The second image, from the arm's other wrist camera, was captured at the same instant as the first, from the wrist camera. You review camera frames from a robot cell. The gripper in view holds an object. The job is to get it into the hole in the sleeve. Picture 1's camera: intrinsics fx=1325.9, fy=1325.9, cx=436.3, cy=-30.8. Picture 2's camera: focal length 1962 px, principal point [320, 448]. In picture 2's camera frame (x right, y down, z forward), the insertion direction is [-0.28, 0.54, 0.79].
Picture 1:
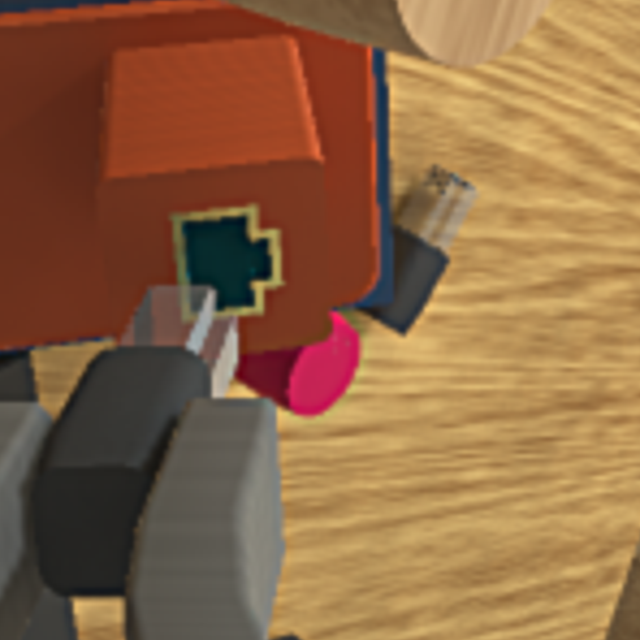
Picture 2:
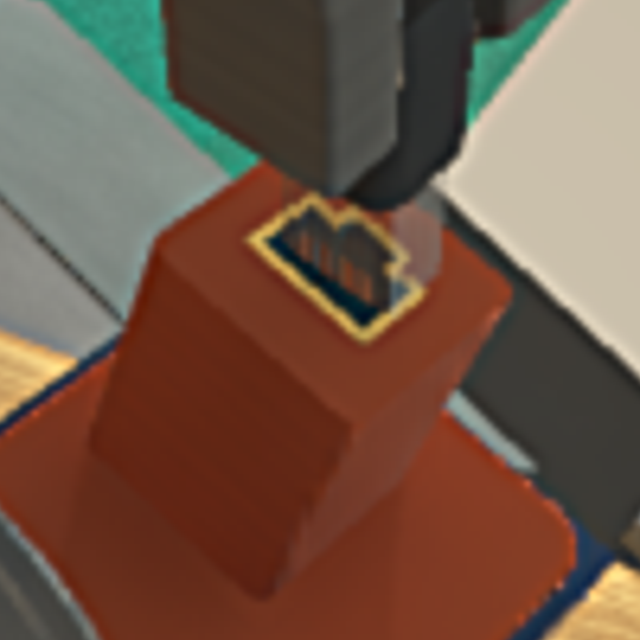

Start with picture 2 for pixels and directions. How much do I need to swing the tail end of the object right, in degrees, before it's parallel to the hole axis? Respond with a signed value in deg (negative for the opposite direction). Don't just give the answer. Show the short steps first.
Tip at [360, 259]
10 mm back along its center line: [363, 182]
If it were straight, that would be at [398, 182]
The difference has a component of 31.5 px left
At about 12.5 px/mm, that's 31.5 / 12.5 = 2.5 mm
Its tail end leans asin(2.5 / 10) = 14° that way, so its tip points right
So: 14
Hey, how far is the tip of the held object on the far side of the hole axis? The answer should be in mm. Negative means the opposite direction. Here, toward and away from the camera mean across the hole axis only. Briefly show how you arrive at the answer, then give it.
Picture 2: tip at [360, 259], hole at [336, 267]
Picture 1: tip at [185, 336], hole at [219, 264]
Let g be the gap along the axis, d the offset away from picture 2's camera, and s the offset to the right in picture 2
s ≈ 1.6 mm
In picture 2 it looks 1.5 mm out along the axis: 0.67 g + 0.74 d = 1.5
In picture 1 it looks -4.0 mm across the axis (right is positive): 0.93 d + 0.36 s = -4.0
Solving: g = 7.7 mm, d = -4.9 mm
So: -4.9
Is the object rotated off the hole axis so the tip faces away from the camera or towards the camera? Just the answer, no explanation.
away
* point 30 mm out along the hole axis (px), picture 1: [232, 456]
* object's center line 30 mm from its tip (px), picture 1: [110, 504]
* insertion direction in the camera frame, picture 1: [-0.19, -0.37, 0.91]
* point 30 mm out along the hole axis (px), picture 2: [449, 27]
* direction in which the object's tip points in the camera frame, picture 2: [0.00, 0.53, 0.85]
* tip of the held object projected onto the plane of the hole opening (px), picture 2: [335, 312]
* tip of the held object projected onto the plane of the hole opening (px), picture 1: [184, 293]
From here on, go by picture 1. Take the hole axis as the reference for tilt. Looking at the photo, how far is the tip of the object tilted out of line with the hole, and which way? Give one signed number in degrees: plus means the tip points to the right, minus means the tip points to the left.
12°
